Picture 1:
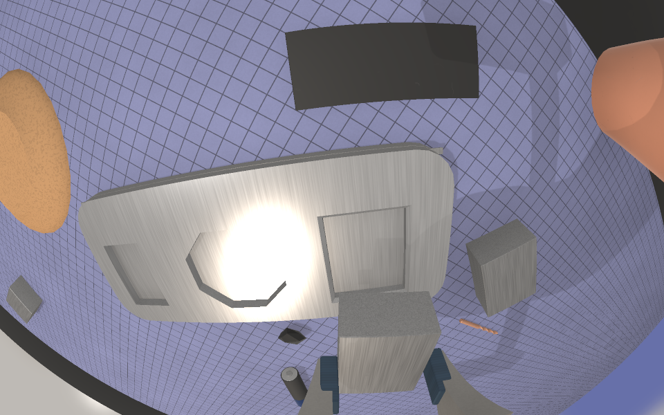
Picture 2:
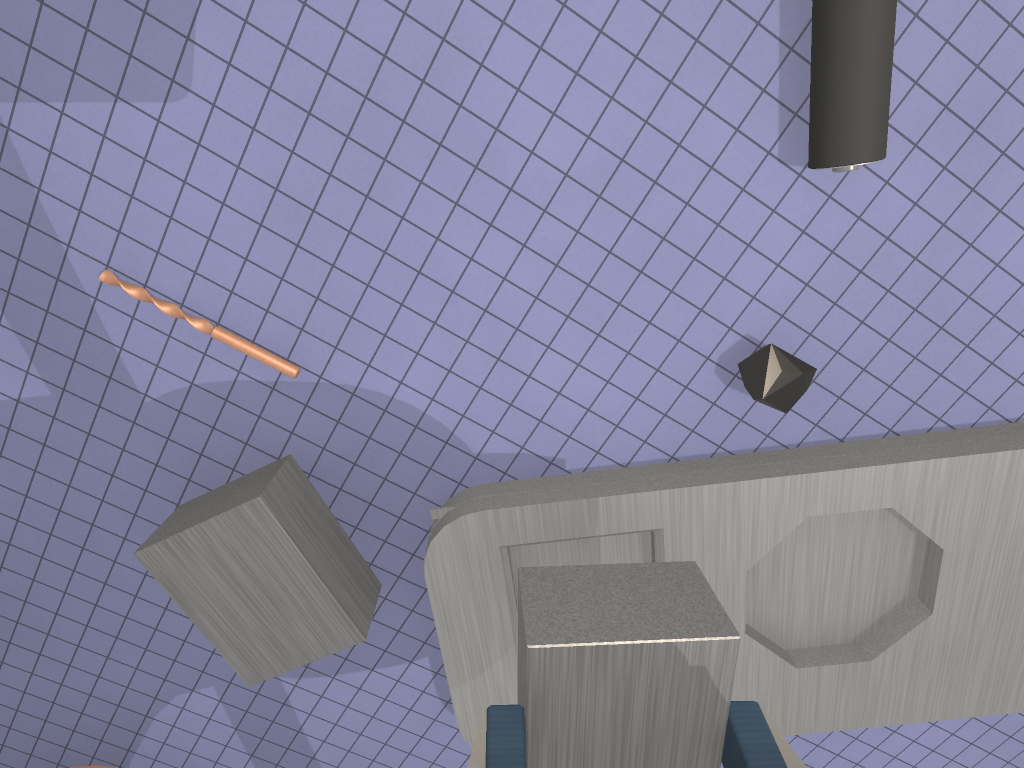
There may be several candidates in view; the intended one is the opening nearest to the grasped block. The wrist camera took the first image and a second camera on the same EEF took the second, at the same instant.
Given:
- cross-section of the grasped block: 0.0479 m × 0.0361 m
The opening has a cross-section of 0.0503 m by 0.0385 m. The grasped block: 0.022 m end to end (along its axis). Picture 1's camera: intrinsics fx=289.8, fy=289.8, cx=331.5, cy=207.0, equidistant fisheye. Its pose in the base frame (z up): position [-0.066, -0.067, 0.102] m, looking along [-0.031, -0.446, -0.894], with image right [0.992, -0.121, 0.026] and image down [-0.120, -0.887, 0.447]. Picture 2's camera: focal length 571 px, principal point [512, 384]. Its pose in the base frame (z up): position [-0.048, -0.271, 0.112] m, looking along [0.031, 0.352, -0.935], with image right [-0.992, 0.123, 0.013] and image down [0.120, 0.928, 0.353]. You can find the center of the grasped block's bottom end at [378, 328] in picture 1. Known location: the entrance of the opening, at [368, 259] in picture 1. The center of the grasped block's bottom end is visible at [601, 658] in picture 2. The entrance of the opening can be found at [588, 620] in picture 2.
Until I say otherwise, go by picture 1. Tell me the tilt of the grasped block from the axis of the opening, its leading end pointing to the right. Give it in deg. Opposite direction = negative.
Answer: 3
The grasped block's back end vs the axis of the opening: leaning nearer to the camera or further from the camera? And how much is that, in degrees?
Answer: 2° further
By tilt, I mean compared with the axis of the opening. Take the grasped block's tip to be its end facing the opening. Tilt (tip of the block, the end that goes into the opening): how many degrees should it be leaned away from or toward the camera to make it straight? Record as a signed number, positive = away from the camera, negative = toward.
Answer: 2°
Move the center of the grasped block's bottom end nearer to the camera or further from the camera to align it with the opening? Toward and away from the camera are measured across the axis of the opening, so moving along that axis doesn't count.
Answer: nearer
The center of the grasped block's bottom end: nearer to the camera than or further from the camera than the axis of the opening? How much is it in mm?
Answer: 17.2 mm further
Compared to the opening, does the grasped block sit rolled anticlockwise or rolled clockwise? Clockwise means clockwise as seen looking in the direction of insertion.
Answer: clockwise
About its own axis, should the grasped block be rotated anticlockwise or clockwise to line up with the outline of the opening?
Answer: anticlockwise
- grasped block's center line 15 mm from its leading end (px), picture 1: [381, 356]
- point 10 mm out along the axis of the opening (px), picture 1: [371, 272]
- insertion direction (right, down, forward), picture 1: [-0.03, -0.45, 0.89]
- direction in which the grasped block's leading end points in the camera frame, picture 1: [0.02, -0.49, 0.87]
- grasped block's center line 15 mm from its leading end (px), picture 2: [617, 718]
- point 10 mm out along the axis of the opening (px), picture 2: [594, 648]
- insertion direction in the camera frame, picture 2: [-0.01, -0.35, 0.94]
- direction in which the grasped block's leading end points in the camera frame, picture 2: [-0.06, -0.31, 0.95]
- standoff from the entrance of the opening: 29.4 mm
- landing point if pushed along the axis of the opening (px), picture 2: [583, 568]
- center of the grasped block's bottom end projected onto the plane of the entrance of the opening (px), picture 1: [370, 285]
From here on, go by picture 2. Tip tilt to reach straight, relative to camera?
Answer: 2° toward the camera.
